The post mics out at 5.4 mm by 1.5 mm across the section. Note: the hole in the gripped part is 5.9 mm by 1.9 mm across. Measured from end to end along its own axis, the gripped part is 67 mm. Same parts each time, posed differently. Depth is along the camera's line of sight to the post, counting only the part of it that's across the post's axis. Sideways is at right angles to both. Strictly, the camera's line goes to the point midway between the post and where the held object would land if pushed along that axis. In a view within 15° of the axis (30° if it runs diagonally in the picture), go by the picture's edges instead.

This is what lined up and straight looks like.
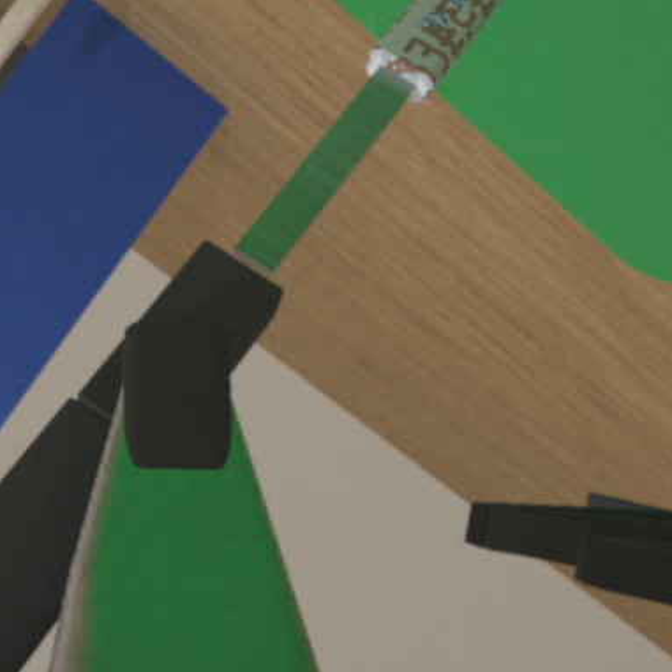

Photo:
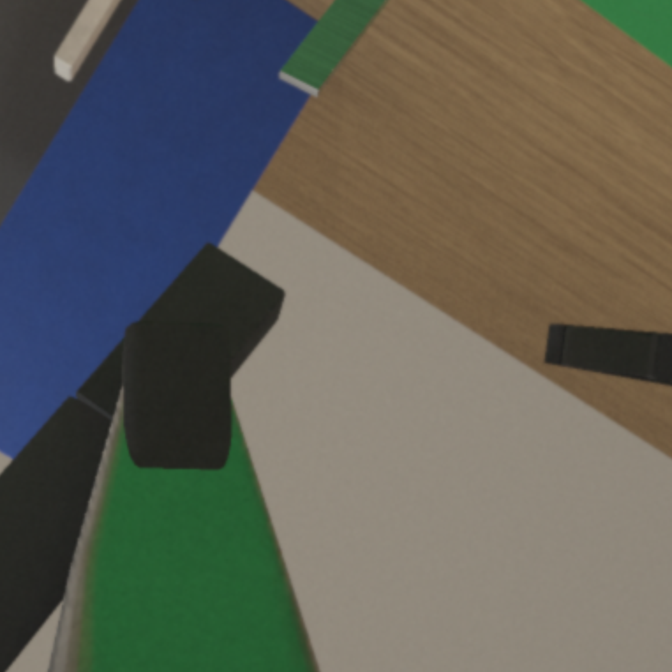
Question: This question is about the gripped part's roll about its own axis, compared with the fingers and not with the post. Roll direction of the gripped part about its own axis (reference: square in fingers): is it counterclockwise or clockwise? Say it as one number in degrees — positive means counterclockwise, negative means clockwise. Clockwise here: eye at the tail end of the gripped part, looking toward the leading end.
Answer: 2.8
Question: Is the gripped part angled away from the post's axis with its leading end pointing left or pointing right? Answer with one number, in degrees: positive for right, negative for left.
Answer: 3.9
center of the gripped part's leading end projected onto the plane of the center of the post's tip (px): [355, 125]

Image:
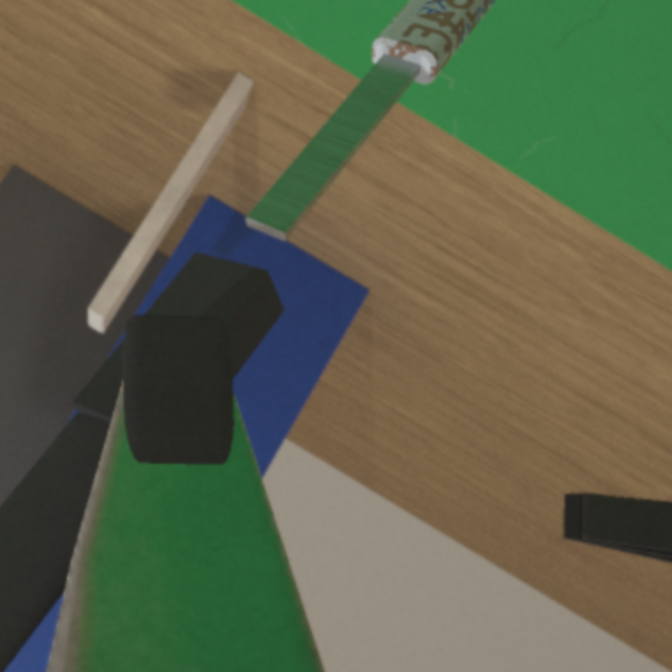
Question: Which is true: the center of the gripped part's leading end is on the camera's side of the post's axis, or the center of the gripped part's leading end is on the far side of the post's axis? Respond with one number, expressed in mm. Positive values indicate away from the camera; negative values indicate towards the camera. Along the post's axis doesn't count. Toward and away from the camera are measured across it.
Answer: 0.1
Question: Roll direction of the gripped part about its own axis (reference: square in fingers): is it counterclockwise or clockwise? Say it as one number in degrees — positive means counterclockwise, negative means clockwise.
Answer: 31.3
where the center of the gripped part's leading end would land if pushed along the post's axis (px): [274, 237]

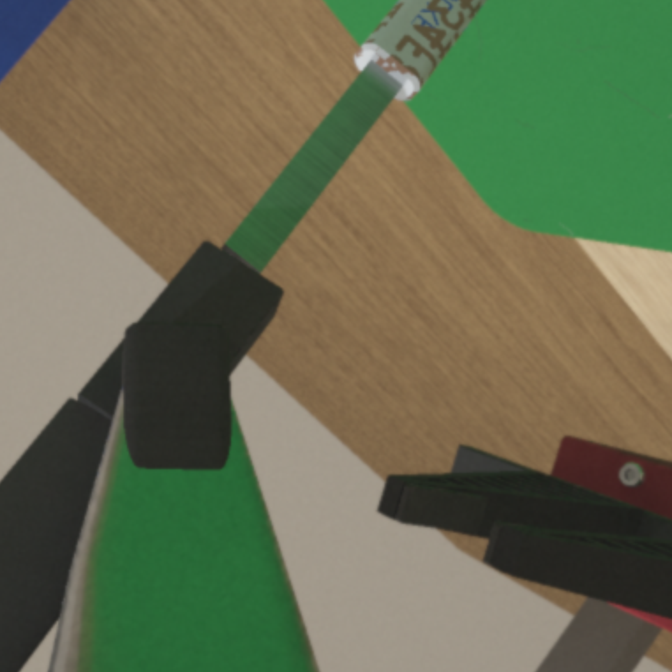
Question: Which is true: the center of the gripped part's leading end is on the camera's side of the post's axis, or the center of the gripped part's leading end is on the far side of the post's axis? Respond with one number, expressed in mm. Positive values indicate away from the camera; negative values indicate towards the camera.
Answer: 0.0
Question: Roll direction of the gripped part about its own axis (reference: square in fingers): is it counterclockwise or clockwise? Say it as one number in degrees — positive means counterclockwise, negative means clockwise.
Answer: 0.0
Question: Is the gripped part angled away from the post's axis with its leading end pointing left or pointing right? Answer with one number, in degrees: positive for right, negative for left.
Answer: 0.5
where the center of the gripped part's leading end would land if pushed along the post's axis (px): [249, 267]

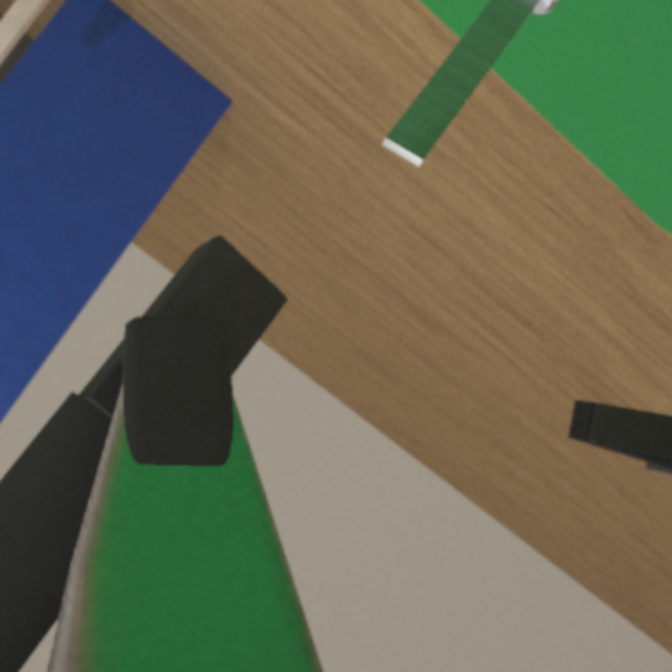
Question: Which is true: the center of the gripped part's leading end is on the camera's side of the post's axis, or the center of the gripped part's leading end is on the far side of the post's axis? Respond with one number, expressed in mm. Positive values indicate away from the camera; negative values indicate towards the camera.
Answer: -0.5
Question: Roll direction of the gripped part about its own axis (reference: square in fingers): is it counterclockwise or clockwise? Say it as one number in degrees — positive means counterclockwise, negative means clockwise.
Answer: -22.9
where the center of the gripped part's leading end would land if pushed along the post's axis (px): [362, 119]

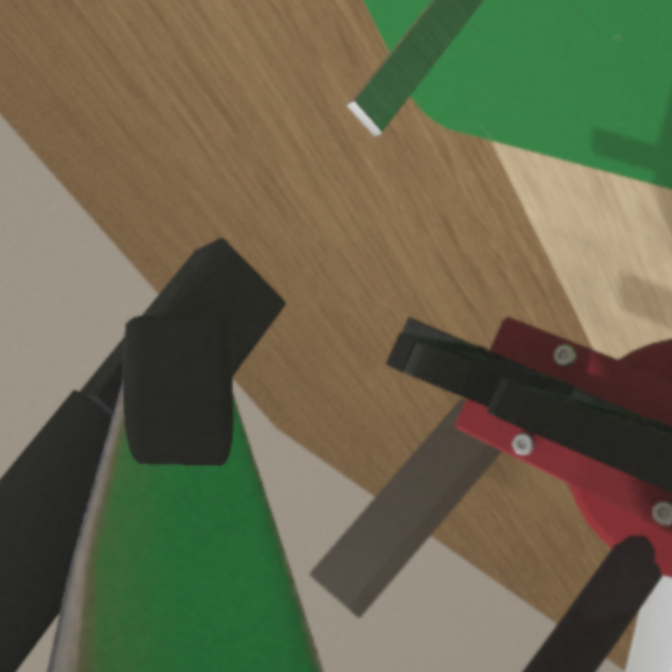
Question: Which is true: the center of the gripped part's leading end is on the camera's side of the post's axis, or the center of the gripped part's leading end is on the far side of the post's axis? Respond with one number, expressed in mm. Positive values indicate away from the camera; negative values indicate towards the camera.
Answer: 0.0
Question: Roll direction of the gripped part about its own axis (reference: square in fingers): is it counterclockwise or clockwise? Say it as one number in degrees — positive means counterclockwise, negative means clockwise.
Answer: -26.4
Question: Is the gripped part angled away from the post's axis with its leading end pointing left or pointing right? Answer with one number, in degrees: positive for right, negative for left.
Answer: -0.1
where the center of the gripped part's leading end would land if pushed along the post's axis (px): [364, 118]

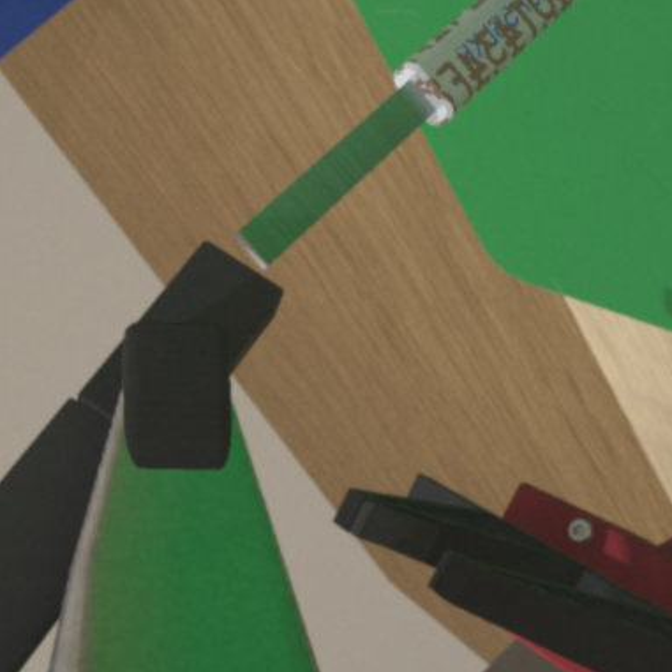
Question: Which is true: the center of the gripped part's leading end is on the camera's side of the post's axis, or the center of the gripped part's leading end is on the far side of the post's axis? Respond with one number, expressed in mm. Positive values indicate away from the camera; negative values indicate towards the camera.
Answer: -0.4
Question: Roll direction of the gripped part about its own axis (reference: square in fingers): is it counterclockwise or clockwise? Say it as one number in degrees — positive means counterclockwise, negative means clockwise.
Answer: 0.0
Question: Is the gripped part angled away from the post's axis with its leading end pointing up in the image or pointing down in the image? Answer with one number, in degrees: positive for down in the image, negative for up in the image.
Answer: -8.3
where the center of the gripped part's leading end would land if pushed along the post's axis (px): [261, 259]

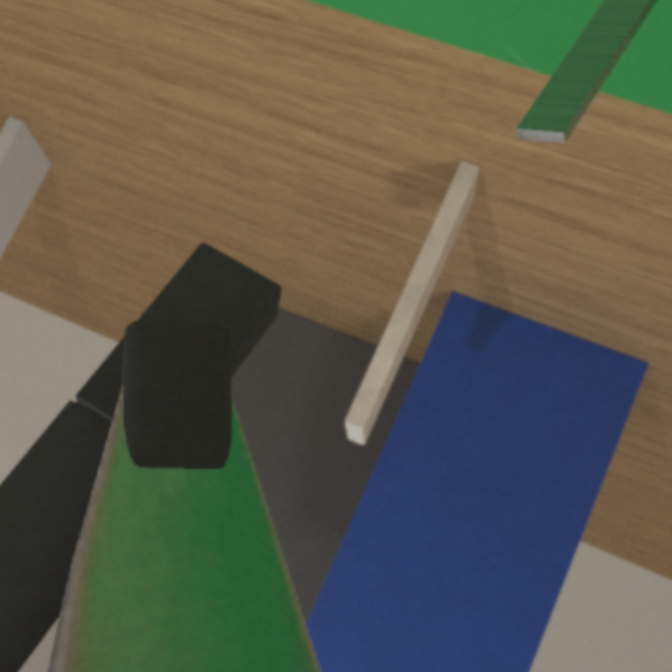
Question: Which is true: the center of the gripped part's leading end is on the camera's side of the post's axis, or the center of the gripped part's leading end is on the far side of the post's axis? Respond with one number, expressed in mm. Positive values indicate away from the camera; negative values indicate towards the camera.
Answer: 15.6
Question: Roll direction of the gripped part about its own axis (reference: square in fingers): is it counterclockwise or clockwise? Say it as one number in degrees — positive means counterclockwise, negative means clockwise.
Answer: 6.1
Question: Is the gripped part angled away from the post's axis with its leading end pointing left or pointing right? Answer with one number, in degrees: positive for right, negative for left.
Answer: 0.0
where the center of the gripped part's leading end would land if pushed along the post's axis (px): [360, 125]
